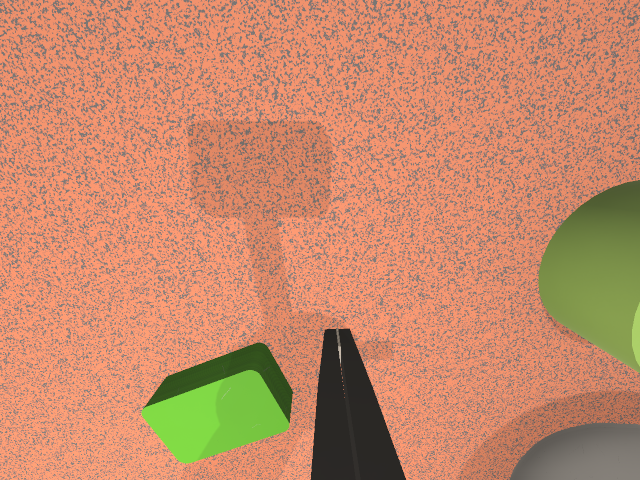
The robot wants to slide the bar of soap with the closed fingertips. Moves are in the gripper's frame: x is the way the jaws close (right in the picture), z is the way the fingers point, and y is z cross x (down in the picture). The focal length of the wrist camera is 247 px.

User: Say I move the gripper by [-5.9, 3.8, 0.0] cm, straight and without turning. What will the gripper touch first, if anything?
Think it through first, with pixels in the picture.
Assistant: Path of the gripper's tip: [337, 335] to [246, 387]
Height above the table: 1.1 cm to 1.1 cm
After 3.9 cm, a finger hits the bar of soap at [269, 390].
Answer: The bar of soap

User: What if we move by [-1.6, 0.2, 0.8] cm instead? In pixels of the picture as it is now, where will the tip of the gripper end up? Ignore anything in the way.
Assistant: [311, 331]

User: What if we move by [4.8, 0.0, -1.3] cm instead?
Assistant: [424, 348]

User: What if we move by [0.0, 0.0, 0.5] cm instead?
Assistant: [336, 331]

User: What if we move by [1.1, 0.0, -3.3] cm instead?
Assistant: [365, 379]
